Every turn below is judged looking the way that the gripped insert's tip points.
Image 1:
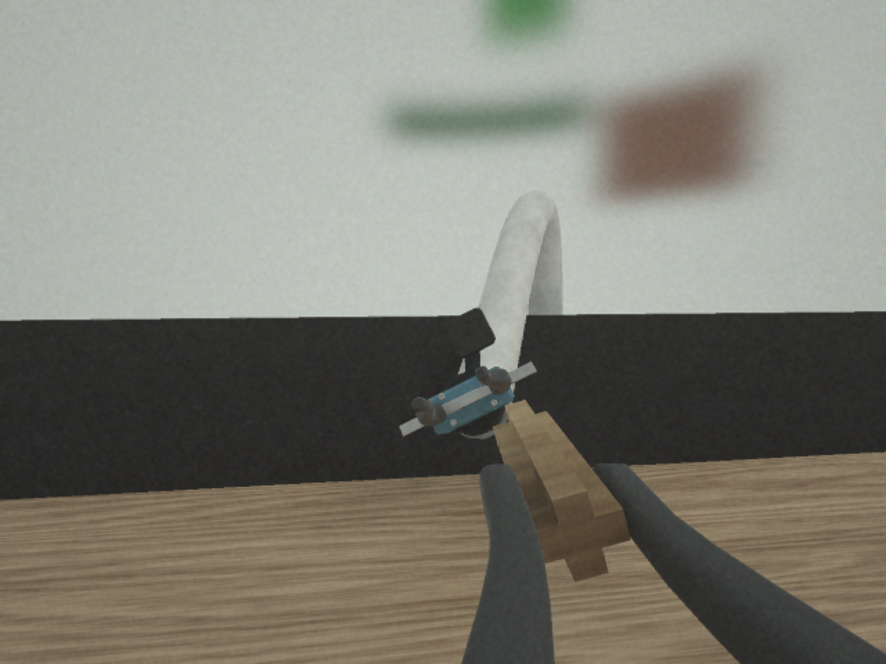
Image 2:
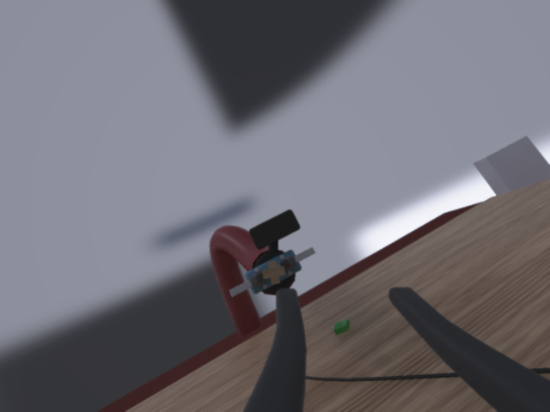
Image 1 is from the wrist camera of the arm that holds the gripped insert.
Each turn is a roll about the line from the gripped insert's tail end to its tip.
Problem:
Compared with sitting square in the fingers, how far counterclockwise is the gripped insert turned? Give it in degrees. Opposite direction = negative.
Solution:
16.5

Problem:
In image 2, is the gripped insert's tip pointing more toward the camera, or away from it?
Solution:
Toward

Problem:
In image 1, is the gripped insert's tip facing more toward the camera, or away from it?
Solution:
Away

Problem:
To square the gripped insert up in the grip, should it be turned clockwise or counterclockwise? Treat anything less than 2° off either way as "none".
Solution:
Clockwise
